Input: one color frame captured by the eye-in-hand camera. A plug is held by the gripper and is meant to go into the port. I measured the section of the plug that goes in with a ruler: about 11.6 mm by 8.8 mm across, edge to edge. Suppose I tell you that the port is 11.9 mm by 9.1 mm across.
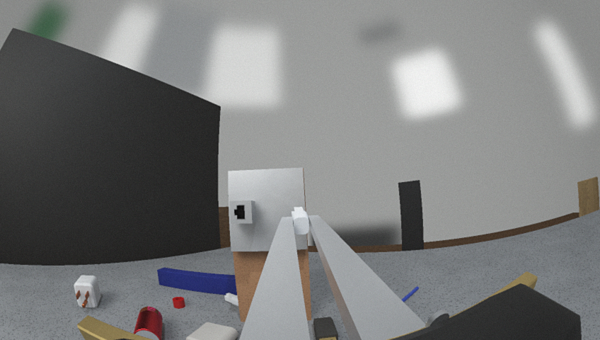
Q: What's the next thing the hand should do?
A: Tilt the plug's tail end 13 degrees up in the image, pivoting on its tip. Move the plug 48.8 mm left and 0.6 mm up in the image. Then guide it straight in.
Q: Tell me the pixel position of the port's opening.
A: (240, 212)
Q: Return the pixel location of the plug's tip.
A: (298, 213)
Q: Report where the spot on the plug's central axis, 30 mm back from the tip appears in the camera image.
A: (301, 225)
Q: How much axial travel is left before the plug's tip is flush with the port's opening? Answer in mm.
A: Can't tell exactly when looking along the axis: probably 0 to 9 mm. A look from the side would settle it.
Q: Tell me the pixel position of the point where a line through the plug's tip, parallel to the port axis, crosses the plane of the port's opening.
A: (298, 213)
